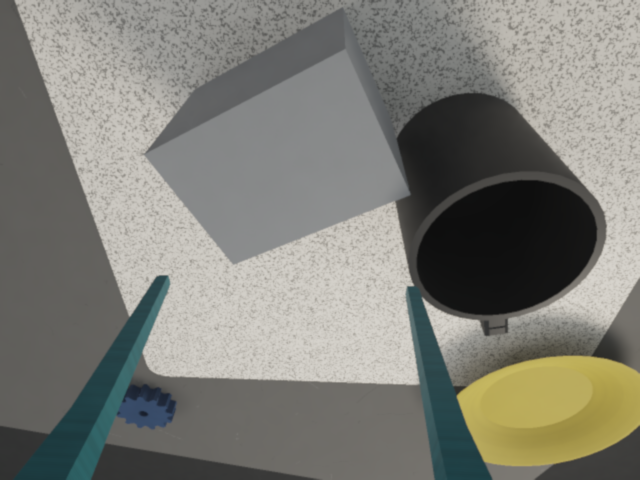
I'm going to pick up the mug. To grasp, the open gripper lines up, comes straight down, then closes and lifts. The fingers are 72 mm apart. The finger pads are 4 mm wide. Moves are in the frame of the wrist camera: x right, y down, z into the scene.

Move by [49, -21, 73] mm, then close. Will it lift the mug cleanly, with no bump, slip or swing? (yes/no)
yes

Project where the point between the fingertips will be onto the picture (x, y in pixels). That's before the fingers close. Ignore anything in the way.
[403, 223]

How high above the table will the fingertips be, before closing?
60 mm
